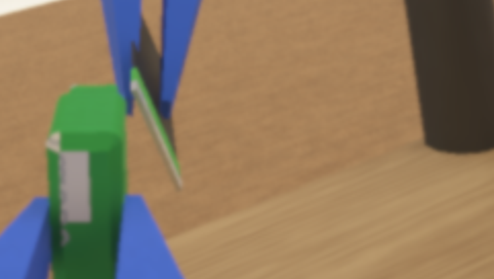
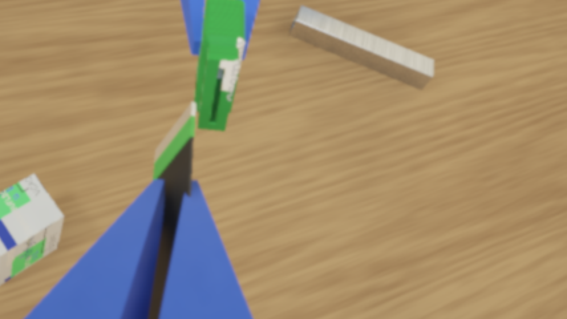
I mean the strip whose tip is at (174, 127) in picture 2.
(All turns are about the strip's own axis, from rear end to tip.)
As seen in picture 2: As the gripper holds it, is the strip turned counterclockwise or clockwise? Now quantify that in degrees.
Clockwise, 28°
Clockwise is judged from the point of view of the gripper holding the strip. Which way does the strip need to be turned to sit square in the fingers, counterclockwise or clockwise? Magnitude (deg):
Counterclockwise, 28°
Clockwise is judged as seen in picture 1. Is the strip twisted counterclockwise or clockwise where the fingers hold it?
Counterclockwise
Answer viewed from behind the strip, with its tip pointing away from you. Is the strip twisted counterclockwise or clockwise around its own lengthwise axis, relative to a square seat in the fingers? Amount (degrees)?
Clockwise, 28°
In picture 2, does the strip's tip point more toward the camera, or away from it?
Away
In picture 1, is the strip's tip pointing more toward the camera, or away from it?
Toward
